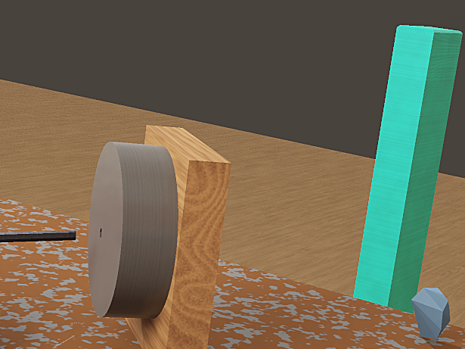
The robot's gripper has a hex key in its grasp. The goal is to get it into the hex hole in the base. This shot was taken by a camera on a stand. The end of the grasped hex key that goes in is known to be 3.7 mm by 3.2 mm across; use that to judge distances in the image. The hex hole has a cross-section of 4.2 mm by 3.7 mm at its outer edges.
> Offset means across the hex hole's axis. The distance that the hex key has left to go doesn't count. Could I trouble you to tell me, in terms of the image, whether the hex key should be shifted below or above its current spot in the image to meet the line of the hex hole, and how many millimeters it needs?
Above, 1 mm
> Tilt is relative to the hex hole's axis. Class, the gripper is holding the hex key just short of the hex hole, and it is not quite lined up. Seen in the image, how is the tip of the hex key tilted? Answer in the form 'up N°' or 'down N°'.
up 5°
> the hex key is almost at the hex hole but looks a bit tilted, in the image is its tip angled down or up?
its tip is angled up.
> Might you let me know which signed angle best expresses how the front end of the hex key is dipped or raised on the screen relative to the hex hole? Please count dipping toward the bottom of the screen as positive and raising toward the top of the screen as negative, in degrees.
-5°
